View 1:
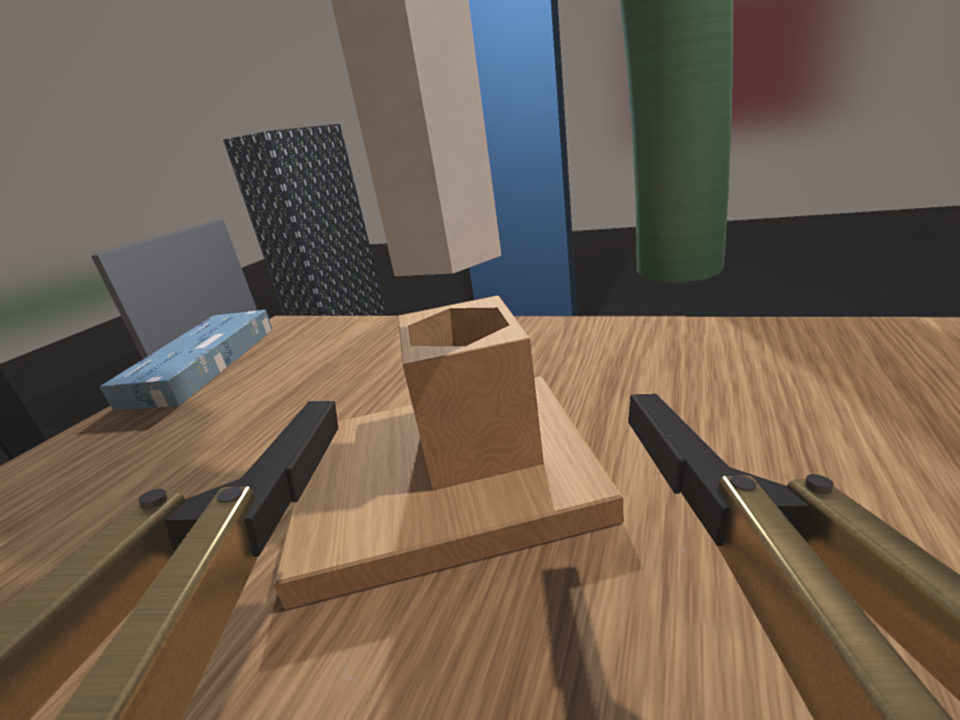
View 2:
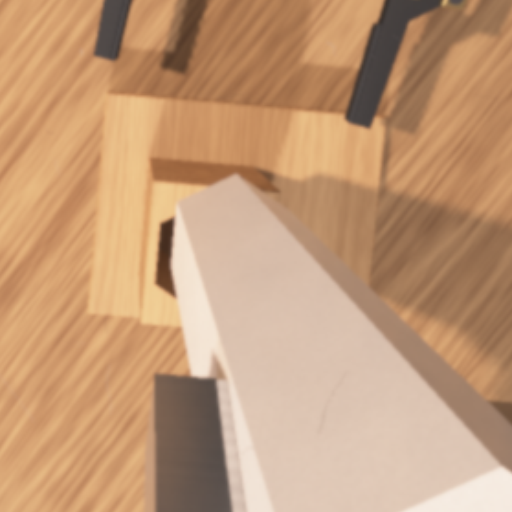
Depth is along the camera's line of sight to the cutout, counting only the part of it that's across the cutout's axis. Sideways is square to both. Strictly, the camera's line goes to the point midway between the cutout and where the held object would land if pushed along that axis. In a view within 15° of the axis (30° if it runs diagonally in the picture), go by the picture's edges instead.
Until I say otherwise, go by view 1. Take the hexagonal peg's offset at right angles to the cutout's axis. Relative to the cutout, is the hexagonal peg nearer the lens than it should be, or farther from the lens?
Nearer
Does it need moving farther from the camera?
Yes.
